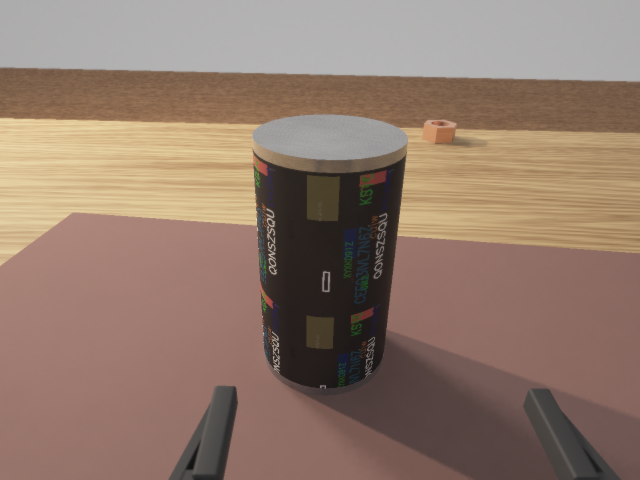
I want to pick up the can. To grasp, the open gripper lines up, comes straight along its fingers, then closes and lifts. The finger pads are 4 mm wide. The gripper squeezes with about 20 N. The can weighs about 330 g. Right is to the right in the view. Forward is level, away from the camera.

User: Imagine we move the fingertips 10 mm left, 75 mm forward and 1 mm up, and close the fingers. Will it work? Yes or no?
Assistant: No

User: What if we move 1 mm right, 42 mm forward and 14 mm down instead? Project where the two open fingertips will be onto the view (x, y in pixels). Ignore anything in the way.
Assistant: (261, 327) and (470, 330)

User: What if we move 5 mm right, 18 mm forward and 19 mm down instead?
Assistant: (266, 392) and (503, 394)

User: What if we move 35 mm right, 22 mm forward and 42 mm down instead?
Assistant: (360, 432) and (572, 434)

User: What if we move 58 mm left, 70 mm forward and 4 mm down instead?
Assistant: (118, 259) and (305, 262)
